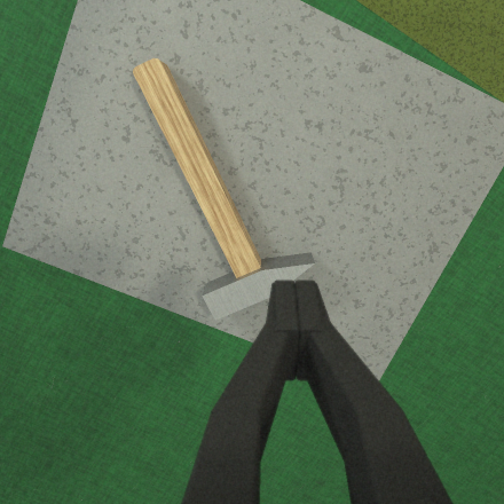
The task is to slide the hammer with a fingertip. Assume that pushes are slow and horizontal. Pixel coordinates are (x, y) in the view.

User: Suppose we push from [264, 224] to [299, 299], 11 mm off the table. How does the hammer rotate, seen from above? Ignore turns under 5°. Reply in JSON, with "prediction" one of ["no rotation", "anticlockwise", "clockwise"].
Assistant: {"prediction": "clockwise"}
